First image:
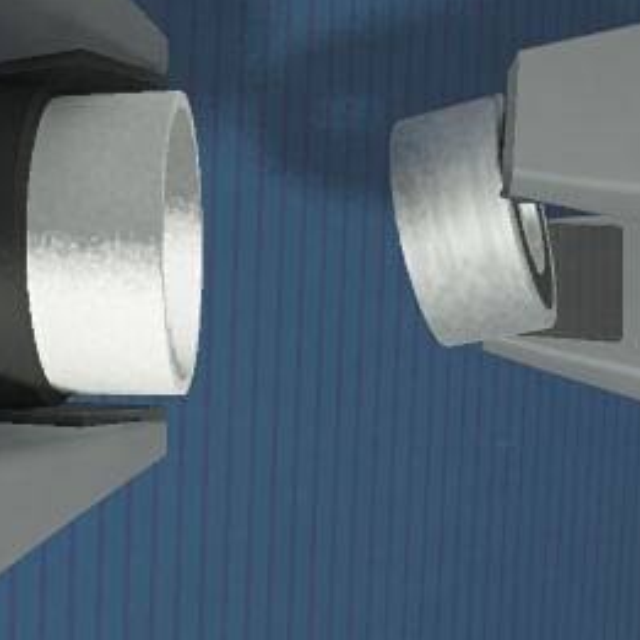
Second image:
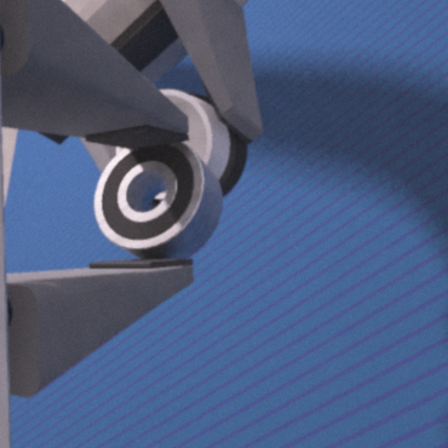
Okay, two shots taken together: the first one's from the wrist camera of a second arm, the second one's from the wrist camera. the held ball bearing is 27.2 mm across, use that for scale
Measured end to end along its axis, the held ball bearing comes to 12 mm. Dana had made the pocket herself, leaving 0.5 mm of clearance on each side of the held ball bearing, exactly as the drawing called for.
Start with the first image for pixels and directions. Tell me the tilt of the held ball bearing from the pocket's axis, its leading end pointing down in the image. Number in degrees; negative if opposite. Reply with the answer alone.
12
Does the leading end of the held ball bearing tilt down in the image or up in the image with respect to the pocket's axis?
Down
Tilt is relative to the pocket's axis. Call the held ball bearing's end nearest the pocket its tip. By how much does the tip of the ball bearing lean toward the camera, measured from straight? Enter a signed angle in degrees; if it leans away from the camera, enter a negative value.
-15°
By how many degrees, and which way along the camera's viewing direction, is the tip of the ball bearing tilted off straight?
15° away from the camera
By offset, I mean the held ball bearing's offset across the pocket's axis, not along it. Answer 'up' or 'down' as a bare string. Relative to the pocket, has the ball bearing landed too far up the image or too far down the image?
up
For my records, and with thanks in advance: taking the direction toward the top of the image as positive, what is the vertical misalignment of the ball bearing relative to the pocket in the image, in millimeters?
+0.8 mm
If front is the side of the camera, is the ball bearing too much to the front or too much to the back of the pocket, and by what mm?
Too much to the back, 25.0 mm.
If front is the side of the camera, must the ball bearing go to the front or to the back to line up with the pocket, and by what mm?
To the front, 25.0 mm.
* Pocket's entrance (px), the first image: [183, 244]
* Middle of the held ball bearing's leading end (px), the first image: [425, 233]
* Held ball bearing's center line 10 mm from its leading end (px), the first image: [513, 213]
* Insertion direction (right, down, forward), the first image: [-0.97, -0.01, 0.24]
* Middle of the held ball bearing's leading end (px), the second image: [168, 209]
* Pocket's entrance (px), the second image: [161, 144]
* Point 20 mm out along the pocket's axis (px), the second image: [124, 135]
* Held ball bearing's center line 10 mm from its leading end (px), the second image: [149, 193]
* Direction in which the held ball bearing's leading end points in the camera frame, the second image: [0.47, 0.31, 0.82]
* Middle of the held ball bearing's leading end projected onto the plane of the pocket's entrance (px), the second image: [212, 212]
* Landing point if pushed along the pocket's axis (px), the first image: [211, 237]
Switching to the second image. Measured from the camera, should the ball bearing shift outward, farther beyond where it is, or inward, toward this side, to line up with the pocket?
Outward
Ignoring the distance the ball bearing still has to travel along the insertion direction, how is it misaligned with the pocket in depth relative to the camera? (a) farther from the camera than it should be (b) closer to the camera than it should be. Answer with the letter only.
b
